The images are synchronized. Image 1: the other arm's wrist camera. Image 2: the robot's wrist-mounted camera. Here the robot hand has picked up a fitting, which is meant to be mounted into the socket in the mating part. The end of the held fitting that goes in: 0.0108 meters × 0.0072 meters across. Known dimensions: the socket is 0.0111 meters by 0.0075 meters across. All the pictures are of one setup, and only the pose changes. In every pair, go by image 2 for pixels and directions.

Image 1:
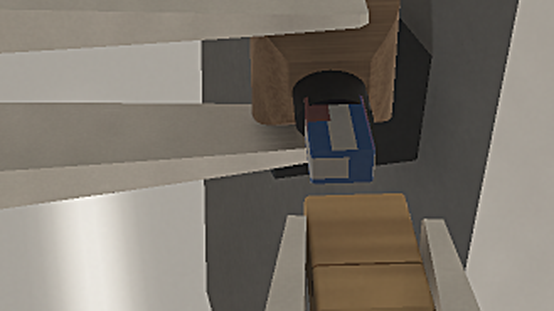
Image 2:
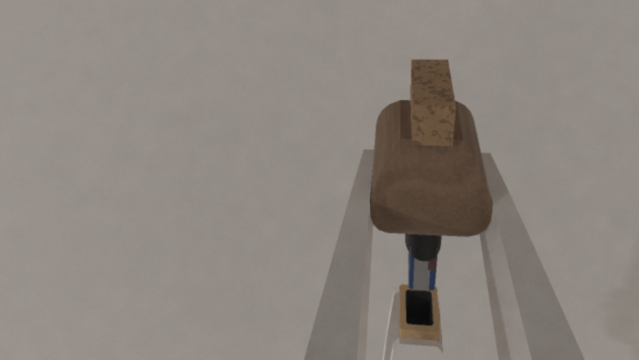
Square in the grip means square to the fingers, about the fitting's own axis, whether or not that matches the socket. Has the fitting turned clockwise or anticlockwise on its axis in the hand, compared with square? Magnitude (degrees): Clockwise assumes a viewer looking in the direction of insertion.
0°

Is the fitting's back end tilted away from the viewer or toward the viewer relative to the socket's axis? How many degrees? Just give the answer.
0°

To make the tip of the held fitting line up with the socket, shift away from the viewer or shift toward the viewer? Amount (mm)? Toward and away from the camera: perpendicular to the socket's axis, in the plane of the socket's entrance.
0 mm

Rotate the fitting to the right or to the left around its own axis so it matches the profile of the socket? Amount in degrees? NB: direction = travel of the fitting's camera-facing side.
0°
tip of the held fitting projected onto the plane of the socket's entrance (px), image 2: [419, 307]

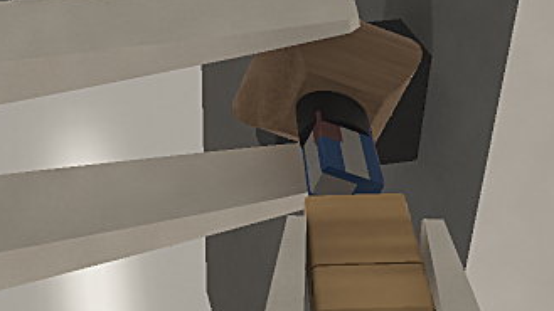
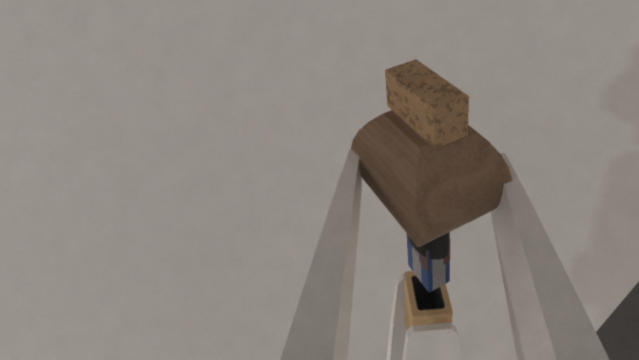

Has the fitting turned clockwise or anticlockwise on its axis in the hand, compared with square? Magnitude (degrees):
32° anticlockwise

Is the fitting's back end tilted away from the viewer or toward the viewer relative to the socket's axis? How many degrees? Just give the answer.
1° toward

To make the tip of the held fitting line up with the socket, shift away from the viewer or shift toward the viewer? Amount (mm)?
0 mm

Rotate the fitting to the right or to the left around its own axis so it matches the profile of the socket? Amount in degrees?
23° left
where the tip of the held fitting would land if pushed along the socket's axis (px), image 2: [427, 291]

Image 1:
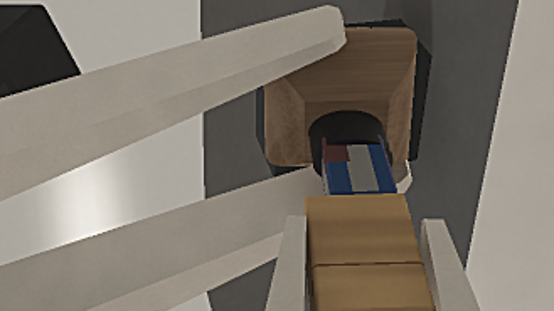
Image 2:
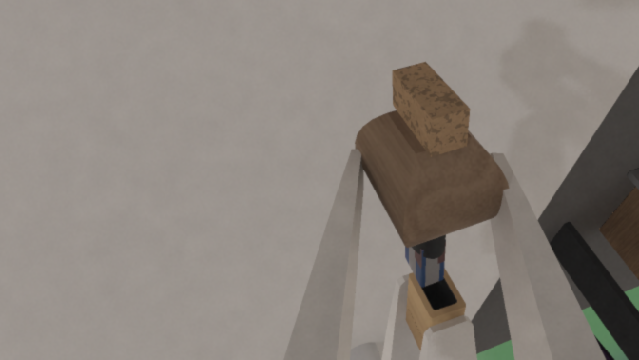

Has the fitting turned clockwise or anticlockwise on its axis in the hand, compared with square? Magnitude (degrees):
24° anticlockwise

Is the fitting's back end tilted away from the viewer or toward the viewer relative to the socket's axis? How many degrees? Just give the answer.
2° toward

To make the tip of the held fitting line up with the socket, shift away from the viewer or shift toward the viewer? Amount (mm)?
1 mm toward

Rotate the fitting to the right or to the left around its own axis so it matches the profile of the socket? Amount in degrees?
0°
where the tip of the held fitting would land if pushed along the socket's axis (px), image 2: [422, 285]

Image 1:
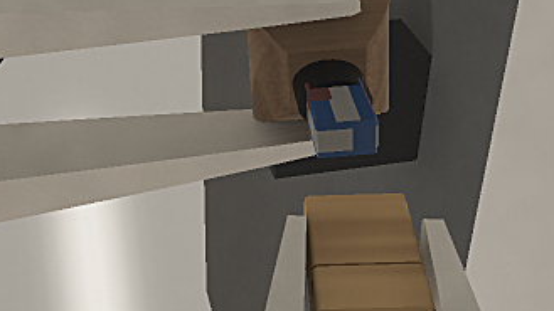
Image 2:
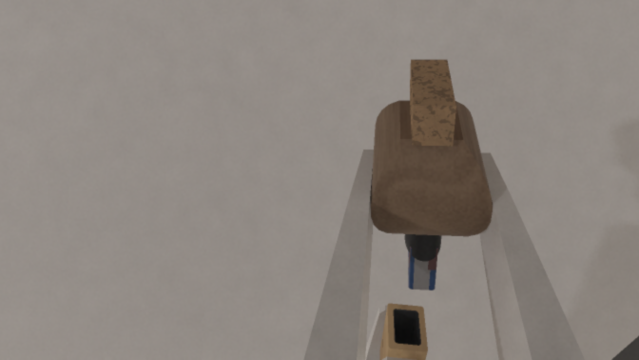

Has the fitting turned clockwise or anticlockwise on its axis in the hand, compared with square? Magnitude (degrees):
1° anticlockwise

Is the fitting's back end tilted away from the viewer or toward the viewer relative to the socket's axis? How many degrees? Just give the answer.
4° toward

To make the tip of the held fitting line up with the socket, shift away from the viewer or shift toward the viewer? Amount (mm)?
2 mm toward

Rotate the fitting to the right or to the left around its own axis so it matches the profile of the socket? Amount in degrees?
2° right
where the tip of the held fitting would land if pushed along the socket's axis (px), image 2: [410, 322]

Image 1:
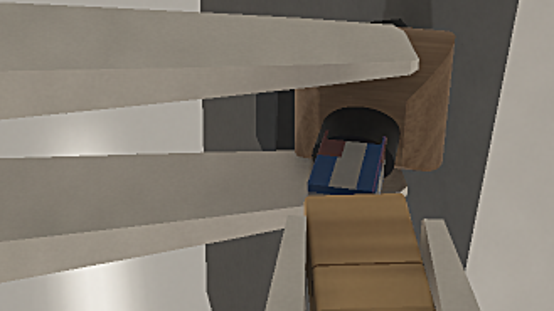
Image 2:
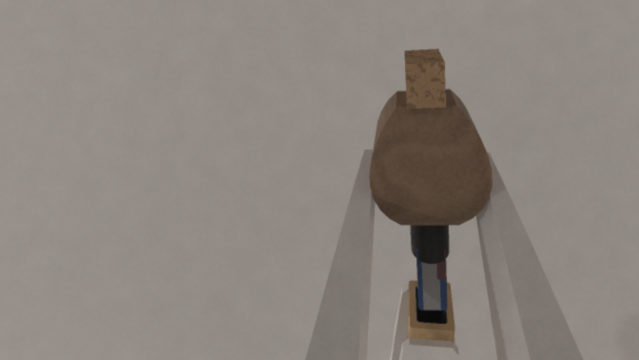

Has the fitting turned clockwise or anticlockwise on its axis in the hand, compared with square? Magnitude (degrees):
0°

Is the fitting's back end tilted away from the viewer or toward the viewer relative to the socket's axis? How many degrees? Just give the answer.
14° away

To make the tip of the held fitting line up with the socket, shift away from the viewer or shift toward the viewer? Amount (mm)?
2 mm away

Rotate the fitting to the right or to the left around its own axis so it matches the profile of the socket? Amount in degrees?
0°
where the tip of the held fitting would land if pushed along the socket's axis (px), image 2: [431, 309]
